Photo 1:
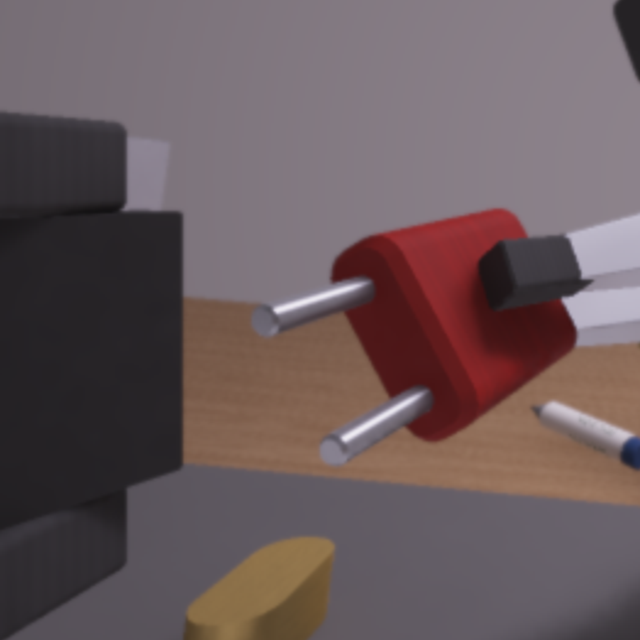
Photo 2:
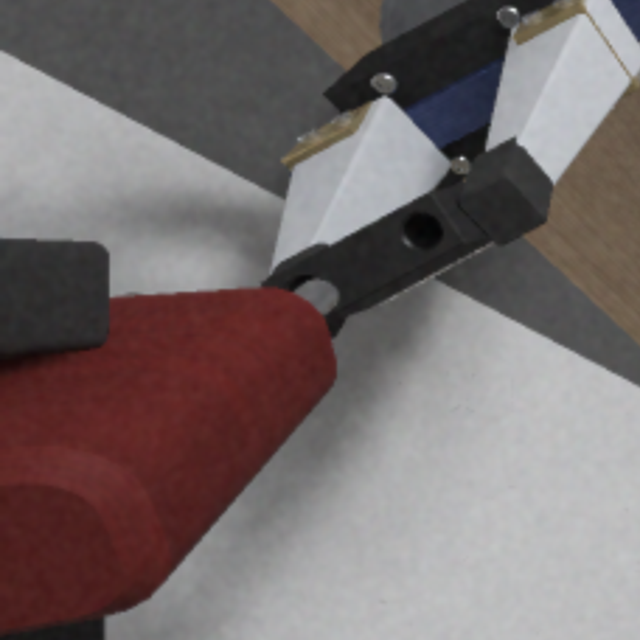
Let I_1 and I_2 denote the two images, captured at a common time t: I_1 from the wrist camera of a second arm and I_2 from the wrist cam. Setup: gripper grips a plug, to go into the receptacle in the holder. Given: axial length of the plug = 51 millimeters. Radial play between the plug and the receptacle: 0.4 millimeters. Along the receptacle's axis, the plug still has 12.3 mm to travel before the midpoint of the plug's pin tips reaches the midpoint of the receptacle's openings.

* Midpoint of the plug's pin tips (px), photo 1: (296, 387)
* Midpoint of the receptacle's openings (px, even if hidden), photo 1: (165, 335)
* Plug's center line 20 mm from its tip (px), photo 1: (412, 335)
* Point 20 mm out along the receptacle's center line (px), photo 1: (348, 302)
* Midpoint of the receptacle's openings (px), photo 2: (363, 262)
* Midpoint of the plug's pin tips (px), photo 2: (232, 300)
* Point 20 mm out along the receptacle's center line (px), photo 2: (261, 288)
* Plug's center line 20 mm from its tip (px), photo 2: (130, 369)
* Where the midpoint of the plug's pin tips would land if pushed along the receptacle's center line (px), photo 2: (298, 282)
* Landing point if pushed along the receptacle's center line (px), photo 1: (173, 421)

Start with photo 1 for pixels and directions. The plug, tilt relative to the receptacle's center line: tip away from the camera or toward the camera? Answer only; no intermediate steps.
Toward

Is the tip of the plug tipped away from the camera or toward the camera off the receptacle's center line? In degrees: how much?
12 degrees toward

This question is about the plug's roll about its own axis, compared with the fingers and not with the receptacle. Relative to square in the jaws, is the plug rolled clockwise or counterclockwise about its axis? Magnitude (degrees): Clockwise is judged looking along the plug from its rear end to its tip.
5 degrees counterclockwise

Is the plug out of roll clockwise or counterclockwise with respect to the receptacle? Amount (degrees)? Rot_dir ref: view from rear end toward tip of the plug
28 degrees clockwise

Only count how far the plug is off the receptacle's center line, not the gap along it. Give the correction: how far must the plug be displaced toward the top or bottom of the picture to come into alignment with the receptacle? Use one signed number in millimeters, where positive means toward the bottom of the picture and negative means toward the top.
-9.4 mm

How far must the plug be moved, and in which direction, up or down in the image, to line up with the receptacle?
9.4 mm up

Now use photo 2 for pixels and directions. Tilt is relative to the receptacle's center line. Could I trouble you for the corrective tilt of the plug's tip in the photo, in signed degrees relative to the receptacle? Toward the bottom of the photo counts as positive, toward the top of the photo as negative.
+12°

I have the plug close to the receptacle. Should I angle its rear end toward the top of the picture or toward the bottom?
Top

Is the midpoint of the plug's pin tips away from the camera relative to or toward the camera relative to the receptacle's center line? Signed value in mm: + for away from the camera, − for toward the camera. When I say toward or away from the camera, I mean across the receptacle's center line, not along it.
9.4
